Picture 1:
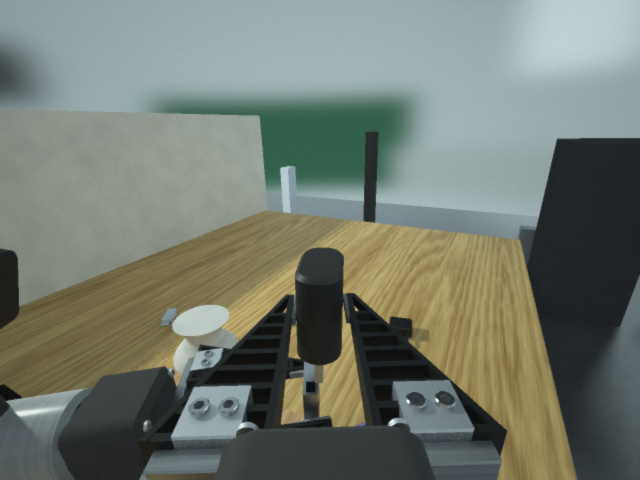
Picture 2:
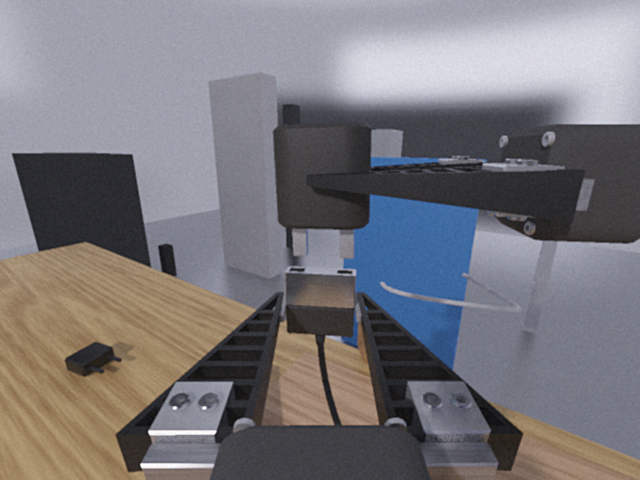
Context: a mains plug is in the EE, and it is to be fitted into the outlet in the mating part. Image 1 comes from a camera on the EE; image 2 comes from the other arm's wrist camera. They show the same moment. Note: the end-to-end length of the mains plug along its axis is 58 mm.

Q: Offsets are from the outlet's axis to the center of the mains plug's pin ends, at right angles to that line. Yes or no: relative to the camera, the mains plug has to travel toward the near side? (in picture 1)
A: No
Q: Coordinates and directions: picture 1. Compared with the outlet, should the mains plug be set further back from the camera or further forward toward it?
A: Further back
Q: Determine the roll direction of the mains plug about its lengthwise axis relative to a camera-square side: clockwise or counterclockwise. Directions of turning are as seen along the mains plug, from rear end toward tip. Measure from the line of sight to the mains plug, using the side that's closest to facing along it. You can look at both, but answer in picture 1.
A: clockwise
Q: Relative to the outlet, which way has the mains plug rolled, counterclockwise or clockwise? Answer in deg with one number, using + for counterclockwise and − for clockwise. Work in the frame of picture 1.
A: -5
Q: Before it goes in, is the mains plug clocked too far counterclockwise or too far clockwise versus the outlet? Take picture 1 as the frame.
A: clockwise
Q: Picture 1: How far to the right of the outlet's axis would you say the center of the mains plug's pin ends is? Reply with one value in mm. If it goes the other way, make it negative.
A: 5.5
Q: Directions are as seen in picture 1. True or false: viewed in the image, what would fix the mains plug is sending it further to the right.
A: False
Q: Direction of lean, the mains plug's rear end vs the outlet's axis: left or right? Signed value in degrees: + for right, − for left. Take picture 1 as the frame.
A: 1
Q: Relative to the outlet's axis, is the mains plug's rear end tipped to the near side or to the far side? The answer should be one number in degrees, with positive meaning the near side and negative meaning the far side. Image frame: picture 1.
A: -2
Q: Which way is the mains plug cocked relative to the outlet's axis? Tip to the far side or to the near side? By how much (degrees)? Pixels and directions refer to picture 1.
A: near side, 2°
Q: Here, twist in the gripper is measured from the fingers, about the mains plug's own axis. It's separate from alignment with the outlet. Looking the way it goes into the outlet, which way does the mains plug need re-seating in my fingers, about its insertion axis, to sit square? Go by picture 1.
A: Counterclockwise
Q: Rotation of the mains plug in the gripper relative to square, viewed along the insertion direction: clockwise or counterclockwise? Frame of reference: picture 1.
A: Clockwise
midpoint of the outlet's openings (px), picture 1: (311, 370)
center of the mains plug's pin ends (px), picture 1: (321, 363)
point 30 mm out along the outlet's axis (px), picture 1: (309, 323)
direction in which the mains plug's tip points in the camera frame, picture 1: [0.00, 0.95, 0.33]
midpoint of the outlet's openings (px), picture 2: (320, 270)
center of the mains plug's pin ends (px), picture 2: (323, 256)
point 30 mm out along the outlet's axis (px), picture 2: (321, 206)
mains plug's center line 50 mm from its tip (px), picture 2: (321, 144)
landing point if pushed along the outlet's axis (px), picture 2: (323, 266)
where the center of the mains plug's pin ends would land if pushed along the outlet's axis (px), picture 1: (321, 371)
